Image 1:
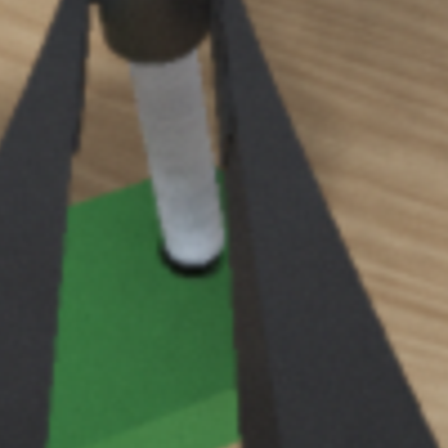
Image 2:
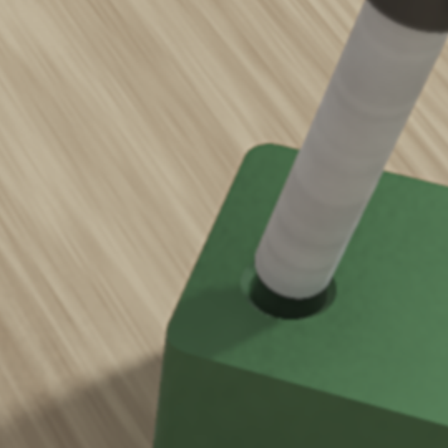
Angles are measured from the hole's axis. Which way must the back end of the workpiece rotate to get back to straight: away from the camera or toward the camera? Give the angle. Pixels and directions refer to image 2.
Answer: Away from the camera, 10°

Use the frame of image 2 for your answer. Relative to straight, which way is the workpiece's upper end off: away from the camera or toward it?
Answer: Its upper end is off toward the camera.

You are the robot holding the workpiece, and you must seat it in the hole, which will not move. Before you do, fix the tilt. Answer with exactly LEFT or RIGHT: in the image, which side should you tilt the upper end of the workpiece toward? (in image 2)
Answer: LEFT

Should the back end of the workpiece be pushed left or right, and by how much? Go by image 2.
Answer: Left, 9°

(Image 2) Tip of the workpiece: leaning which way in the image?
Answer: Left
